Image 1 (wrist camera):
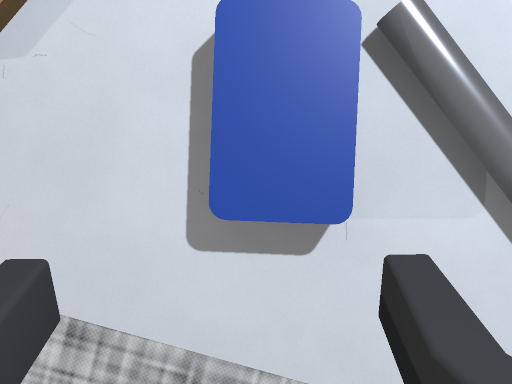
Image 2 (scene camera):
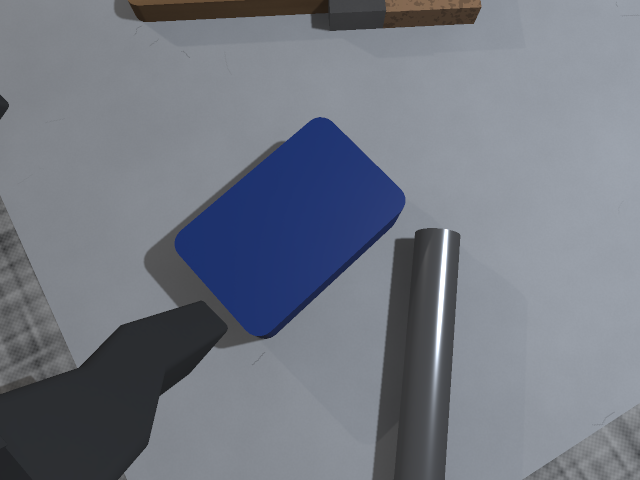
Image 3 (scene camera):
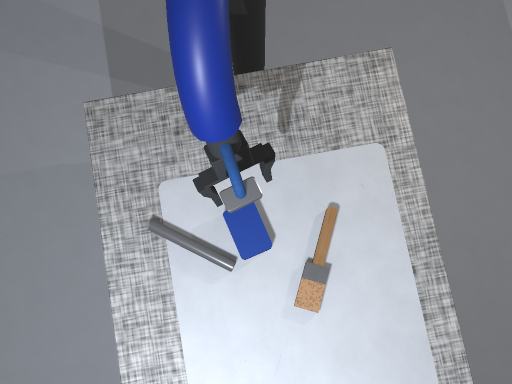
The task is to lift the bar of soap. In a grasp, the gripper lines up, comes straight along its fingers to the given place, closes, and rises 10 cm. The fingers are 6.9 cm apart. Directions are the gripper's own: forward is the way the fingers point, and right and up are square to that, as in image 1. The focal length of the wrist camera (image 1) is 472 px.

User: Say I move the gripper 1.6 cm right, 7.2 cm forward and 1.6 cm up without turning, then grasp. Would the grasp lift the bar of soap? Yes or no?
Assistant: No

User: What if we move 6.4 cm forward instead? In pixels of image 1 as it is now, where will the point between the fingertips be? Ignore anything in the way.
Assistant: (233, 181)

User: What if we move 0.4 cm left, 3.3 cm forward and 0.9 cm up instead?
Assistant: (210, 193)

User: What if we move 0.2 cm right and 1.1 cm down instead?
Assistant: (228, 332)

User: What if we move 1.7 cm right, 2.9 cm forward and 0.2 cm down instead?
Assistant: (290, 233)

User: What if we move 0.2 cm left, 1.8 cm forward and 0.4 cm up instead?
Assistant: (215, 235)

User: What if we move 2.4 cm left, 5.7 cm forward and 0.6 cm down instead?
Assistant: (160, 208)

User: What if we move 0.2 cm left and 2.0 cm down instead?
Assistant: (213, 365)

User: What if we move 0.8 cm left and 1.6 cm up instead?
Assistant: (170, 222)
